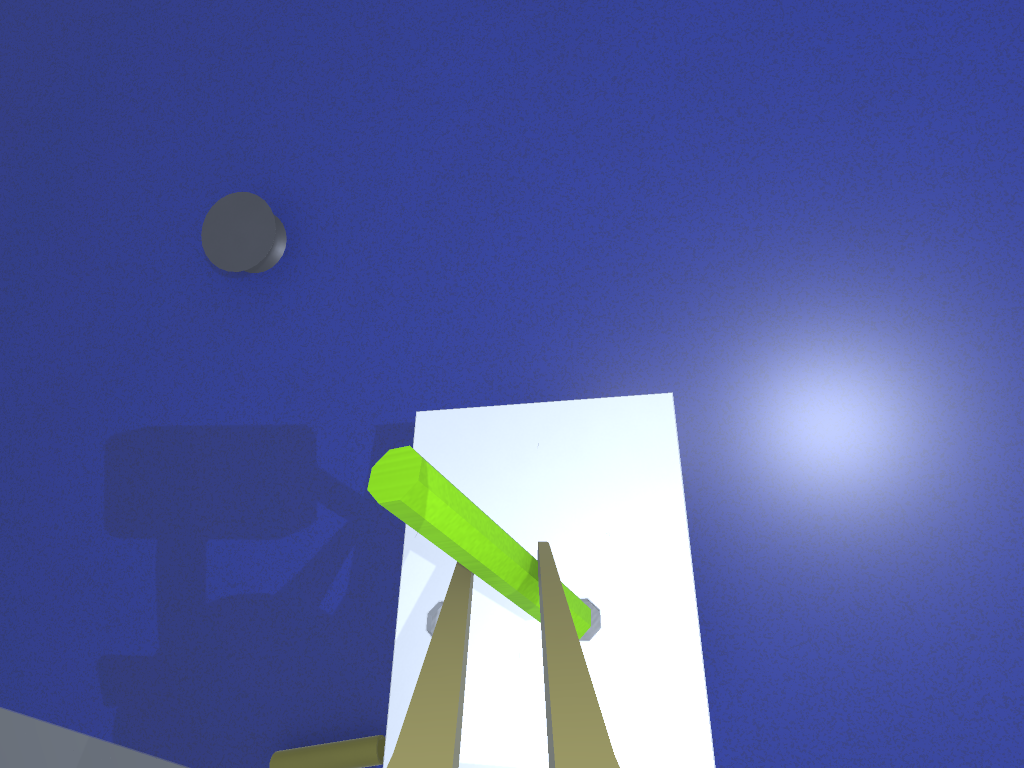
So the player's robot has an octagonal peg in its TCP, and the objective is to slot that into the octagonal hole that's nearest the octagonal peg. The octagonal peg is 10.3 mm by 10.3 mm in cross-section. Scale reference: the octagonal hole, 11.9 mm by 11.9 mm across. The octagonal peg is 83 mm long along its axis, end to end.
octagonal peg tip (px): (572, 619)
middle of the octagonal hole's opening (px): (580, 619)
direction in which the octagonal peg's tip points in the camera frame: [0.43, 0.55, 0.71]
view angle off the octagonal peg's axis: 27°
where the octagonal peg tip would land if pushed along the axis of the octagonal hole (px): (582, 634)
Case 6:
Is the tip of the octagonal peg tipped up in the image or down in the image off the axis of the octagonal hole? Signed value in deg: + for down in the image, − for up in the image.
+8
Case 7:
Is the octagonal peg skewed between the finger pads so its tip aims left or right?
right
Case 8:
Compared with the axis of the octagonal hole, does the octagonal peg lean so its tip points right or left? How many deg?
right, 14°
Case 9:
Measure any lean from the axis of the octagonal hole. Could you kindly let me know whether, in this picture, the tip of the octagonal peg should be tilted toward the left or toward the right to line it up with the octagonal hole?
The tip should be tilted toward the left.
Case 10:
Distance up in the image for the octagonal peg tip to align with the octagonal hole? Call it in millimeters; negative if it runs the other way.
+4
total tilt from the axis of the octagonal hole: 17°
